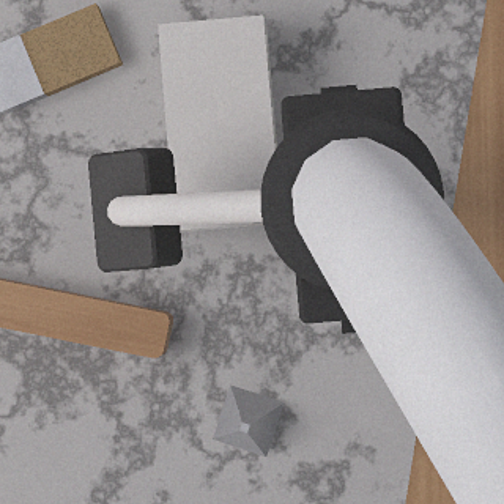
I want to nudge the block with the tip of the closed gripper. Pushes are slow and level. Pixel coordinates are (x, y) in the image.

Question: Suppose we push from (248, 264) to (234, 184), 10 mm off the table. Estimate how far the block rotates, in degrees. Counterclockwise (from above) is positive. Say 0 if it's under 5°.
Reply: 0
